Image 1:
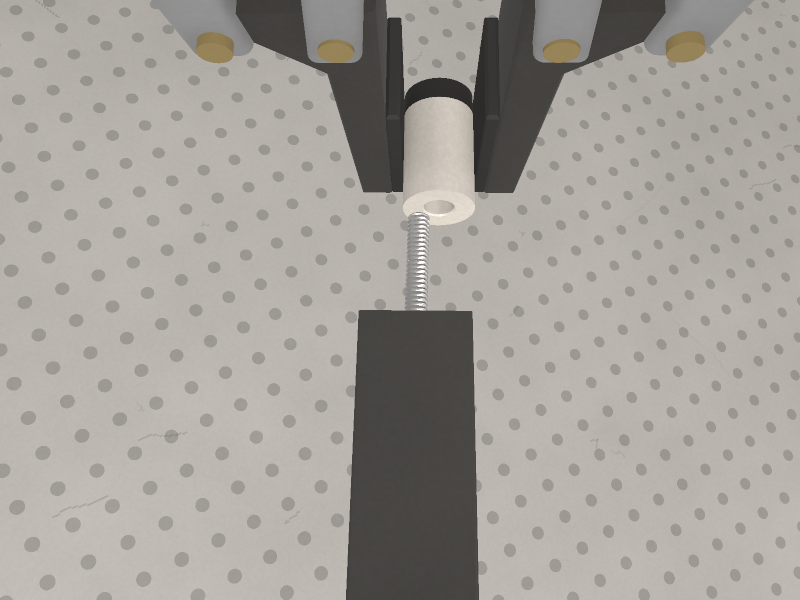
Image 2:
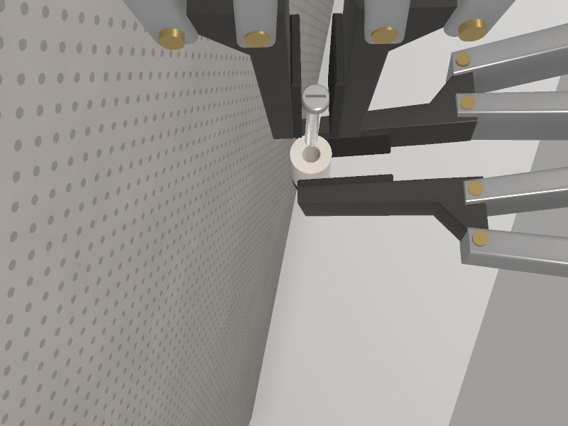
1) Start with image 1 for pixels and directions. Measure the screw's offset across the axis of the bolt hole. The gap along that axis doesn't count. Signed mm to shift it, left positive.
-3.6 mm
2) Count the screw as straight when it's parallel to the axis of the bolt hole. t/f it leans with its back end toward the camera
true
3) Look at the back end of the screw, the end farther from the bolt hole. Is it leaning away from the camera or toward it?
Toward it
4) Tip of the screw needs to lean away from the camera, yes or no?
No
